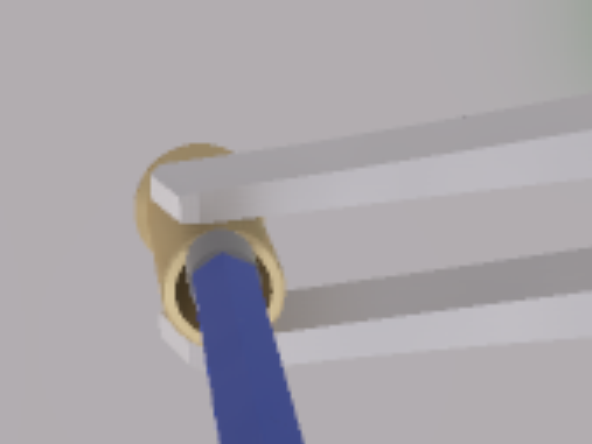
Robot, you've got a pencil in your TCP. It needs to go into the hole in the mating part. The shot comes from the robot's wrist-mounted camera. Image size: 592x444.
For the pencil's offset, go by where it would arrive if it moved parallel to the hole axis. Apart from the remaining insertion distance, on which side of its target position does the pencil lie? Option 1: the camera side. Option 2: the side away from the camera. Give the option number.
1

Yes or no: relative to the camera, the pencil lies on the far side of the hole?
No

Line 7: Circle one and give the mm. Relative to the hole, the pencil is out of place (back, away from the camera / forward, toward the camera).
Forward, toward the camera, 4 mm
